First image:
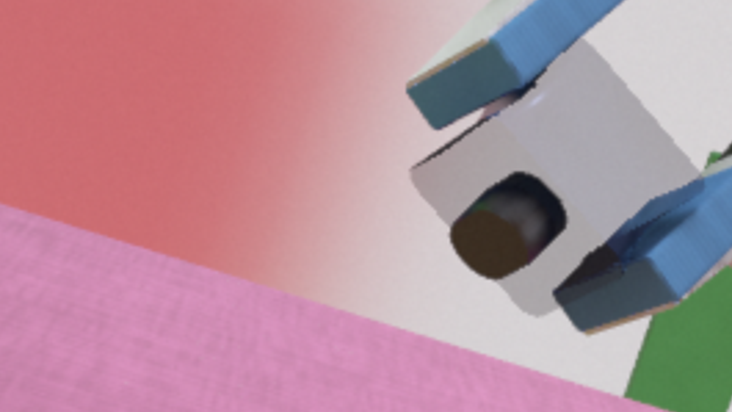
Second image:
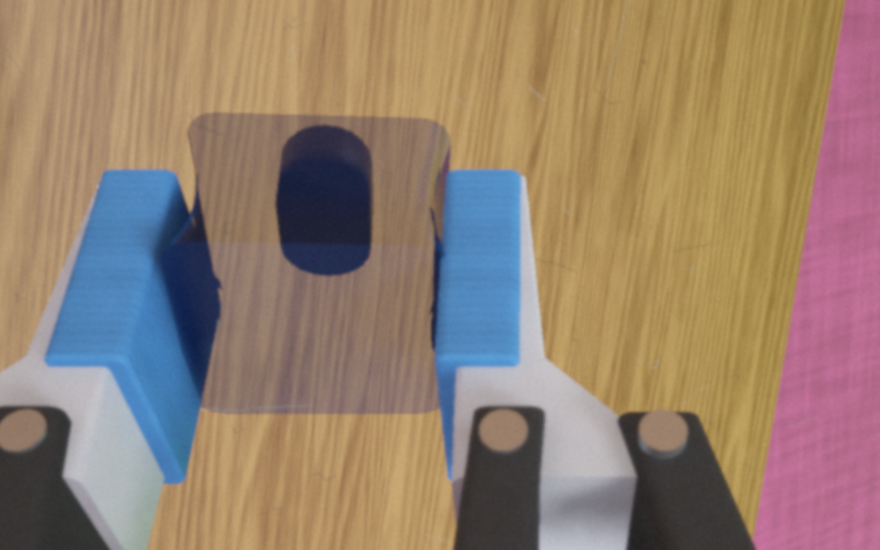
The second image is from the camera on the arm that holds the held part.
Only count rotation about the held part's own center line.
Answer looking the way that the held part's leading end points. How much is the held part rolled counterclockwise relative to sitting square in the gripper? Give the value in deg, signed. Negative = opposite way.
-5
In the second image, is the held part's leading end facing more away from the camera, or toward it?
away
